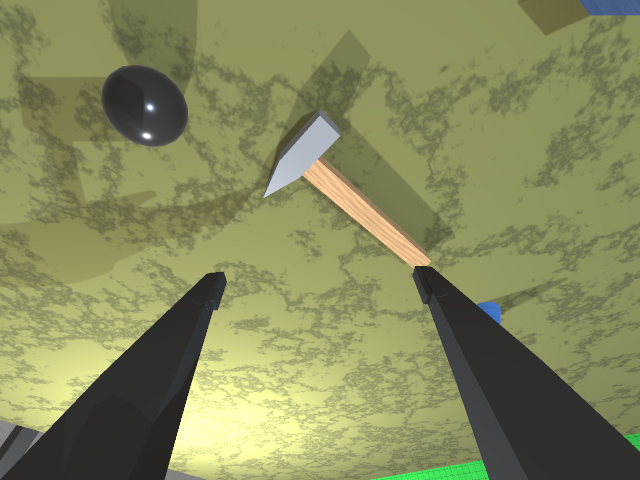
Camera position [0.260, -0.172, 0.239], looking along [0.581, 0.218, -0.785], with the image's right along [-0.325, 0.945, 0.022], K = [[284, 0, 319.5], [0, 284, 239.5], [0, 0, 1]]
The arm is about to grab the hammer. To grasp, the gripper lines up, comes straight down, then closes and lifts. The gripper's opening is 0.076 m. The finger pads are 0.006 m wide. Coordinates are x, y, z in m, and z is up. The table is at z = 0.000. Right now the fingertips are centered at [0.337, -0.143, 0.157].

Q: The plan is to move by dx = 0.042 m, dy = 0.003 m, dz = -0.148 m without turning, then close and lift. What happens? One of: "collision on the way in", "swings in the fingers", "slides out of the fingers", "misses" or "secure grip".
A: collision on the way in

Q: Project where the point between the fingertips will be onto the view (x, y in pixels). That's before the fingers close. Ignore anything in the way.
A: [304, 188]

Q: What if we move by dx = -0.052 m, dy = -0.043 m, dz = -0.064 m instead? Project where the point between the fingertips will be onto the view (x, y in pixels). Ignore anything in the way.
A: [262, 69]

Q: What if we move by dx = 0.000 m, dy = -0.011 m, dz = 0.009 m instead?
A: [291, 283]

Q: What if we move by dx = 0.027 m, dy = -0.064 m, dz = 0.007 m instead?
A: [143, 296]

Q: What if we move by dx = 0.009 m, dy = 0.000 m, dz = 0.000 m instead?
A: [312, 288]
